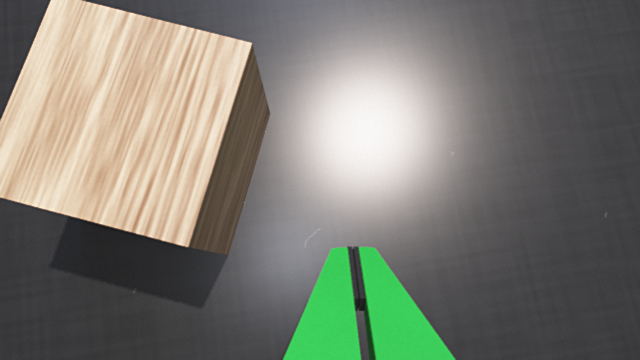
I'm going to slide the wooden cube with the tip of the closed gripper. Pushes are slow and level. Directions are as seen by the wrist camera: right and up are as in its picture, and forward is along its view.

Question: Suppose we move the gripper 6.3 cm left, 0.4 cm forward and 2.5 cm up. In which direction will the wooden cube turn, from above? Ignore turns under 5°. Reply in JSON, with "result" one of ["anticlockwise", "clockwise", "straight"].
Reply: {"result": "clockwise"}

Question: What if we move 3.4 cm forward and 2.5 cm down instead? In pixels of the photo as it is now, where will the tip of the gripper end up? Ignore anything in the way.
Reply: (344, 315)
